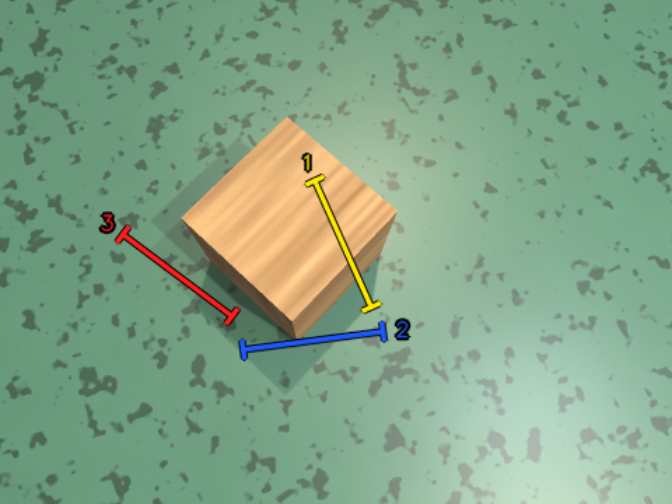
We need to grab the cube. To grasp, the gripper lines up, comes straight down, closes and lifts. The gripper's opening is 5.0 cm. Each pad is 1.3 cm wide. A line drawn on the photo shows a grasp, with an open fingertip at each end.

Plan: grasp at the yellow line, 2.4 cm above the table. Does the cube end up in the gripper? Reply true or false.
false
